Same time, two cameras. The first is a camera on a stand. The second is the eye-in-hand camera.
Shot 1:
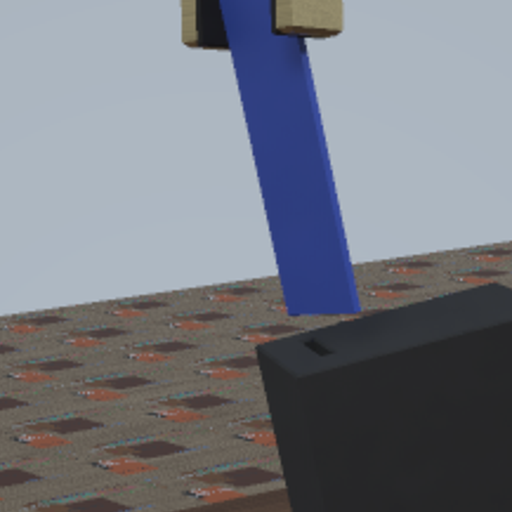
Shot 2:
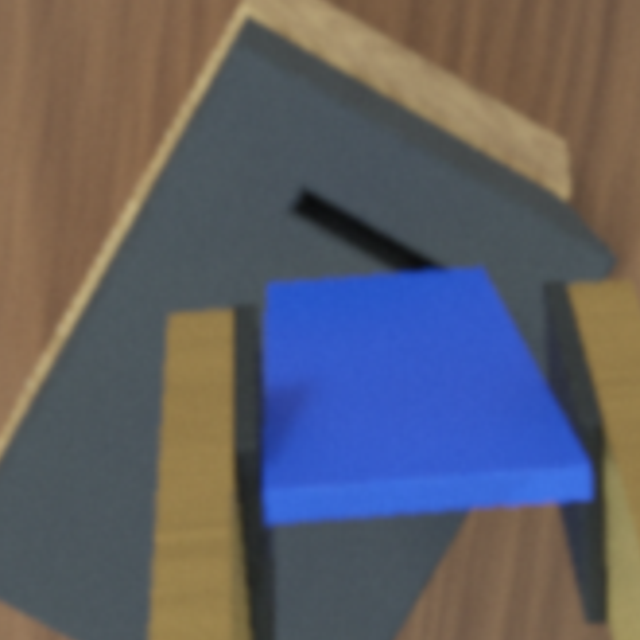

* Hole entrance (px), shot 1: (317, 346)
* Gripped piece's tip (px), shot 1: (324, 313)
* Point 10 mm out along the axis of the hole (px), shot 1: (308, 304)
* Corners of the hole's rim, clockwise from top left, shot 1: (300, 340), (312, 337), (335, 352), (323, 355)
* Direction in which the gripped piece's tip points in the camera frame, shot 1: [0.22, 0.93, 0.28]
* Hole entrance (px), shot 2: (392, 253)
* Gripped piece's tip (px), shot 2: (375, 286)
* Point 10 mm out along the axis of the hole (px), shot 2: (396, 267)
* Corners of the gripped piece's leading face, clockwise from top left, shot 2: (267, 283), (481, 267), (483, 289), (268, 305)
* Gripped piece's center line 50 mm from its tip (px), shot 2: (398, 375)
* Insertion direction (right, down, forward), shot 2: [-0.06, -0.17, 0.98]
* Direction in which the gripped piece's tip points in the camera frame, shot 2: [-0.06, -0.17, 0.98]
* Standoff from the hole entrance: 7.2 mm
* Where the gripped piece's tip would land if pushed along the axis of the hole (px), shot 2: (372, 276)
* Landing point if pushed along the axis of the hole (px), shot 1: (330, 343)
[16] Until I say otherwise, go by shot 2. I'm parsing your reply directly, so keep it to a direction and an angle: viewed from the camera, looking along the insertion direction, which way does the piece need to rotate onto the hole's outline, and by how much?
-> clockwise 33.9°
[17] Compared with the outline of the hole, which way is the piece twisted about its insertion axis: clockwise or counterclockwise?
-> It's twisted counterclockwise.
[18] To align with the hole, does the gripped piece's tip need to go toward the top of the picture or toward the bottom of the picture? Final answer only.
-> Up
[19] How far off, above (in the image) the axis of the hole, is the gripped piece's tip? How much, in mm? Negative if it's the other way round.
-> -2.3
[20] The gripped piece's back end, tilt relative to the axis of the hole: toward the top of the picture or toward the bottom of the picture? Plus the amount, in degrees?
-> 0.0 degrees
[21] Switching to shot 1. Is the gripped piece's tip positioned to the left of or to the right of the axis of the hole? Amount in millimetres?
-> Right, 3.0 mm
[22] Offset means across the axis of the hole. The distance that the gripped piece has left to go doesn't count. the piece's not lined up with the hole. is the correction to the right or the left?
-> to the left
